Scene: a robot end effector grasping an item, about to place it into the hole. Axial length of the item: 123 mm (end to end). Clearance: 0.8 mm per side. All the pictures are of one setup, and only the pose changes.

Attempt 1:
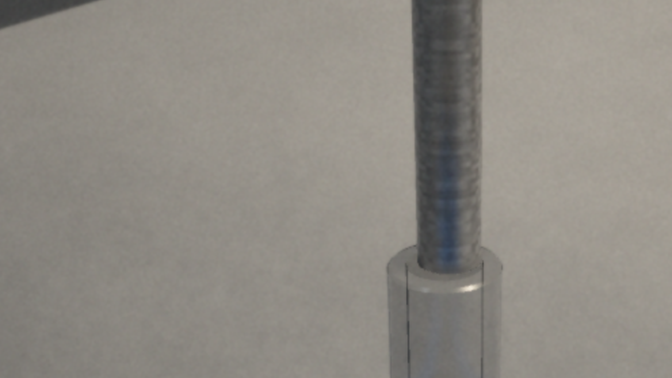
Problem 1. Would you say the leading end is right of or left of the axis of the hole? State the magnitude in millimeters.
Right, 1 mm

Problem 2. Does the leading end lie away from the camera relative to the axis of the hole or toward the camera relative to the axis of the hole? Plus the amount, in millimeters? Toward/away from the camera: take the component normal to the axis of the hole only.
0 mm
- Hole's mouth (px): (444, 263)
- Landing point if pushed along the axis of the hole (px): (449, 264)

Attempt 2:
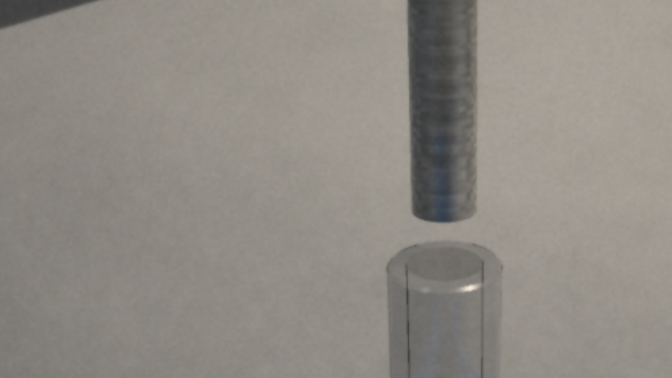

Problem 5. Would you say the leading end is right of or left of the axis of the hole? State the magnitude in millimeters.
0 mm

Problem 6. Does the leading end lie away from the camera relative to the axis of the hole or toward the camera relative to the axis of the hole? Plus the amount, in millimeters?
0 mm
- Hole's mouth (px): (444, 263)
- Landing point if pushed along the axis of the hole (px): (444, 263)

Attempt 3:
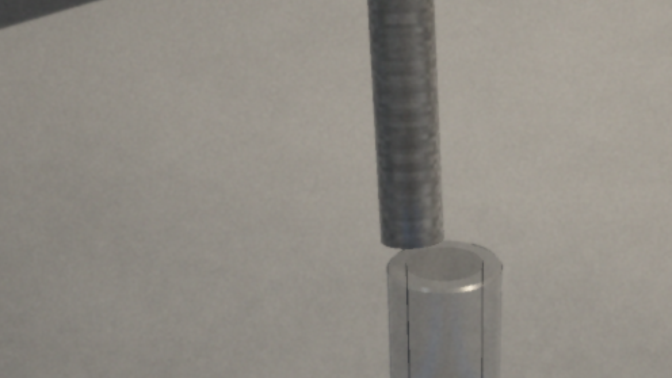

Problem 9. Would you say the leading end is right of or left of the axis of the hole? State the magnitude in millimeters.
Left, 4 mm

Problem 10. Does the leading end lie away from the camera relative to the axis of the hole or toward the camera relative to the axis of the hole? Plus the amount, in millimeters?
Away, 2 mm
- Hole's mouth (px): (444, 263)
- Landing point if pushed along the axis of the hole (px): (412, 256)

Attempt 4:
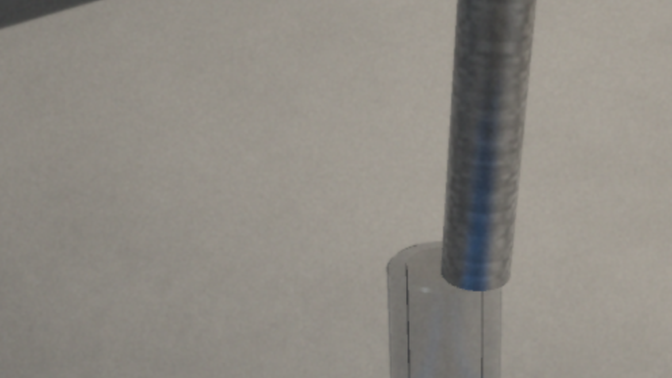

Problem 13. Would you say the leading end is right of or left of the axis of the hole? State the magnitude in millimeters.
Right, 4 mm

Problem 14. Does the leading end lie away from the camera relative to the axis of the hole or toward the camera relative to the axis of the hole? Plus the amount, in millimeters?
Toward, 9 mm
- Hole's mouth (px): (444, 263)
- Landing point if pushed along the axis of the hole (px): (475, 294)
